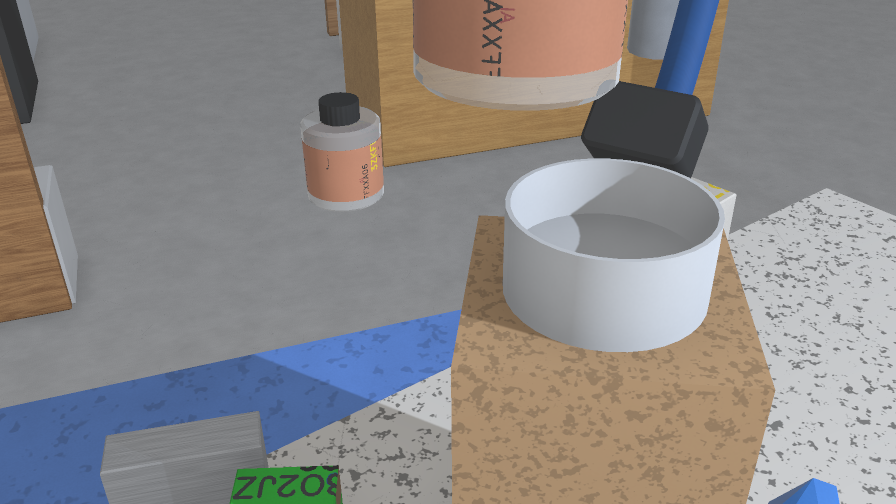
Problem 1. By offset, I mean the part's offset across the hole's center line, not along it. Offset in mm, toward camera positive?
-4.2 mm

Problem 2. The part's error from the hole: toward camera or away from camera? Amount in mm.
Away from camera, 4.2 mm.

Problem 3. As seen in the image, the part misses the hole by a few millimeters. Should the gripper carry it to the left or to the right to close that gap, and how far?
To the right, 24.9 mm

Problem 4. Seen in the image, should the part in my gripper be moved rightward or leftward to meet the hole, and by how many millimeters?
Rightward, 24.9 mm

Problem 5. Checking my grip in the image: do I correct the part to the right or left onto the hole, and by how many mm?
Right, 24.9 mm

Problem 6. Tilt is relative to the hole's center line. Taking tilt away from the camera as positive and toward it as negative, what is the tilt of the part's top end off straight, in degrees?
+3°

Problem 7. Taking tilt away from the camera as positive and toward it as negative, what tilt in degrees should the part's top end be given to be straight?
-3°

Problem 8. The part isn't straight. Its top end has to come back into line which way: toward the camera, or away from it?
toward
